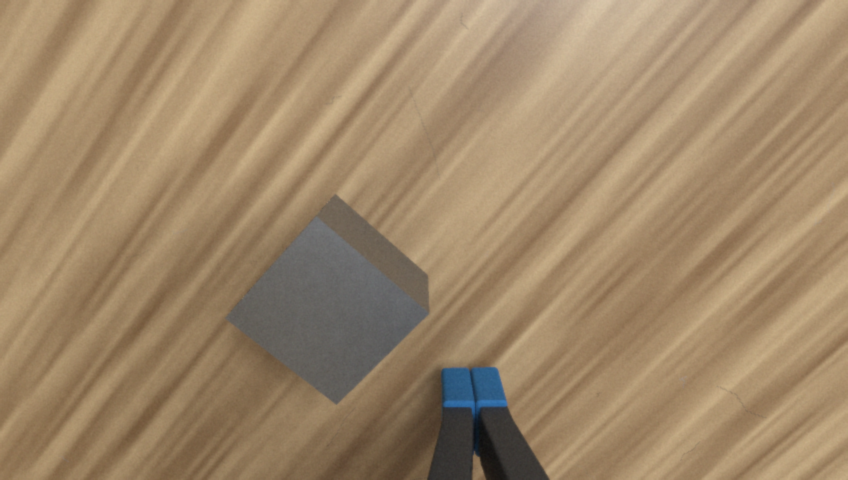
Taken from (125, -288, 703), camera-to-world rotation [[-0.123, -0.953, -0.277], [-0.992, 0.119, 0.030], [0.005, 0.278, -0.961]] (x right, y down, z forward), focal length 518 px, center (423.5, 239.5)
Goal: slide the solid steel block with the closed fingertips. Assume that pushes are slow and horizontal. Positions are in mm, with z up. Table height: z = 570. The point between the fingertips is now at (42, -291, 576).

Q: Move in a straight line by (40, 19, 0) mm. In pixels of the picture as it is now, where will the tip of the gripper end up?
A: (382, 266)

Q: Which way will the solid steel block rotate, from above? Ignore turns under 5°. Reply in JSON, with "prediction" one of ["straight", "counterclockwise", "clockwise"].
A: {"prediction": "counterclockwise"}
